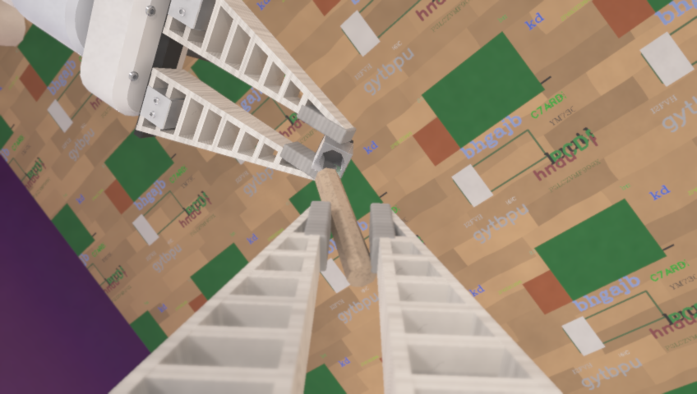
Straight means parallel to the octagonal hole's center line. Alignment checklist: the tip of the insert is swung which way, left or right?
left

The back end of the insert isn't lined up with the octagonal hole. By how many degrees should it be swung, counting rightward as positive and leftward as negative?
-18°

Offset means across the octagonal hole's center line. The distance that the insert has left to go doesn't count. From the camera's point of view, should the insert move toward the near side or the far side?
Toward the near side.

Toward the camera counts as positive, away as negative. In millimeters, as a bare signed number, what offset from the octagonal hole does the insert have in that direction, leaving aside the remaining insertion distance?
-2.6

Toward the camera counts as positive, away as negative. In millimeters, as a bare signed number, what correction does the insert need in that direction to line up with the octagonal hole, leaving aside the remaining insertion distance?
2.6

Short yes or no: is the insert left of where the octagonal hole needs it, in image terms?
Yes

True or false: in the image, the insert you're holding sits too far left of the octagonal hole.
True

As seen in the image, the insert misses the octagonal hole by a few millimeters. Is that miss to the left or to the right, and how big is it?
To the left, 0.9 mm

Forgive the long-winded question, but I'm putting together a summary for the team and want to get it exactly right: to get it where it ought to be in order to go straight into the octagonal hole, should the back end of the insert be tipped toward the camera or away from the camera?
Toward

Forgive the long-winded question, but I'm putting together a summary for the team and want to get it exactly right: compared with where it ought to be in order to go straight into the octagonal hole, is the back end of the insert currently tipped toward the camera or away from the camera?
Away
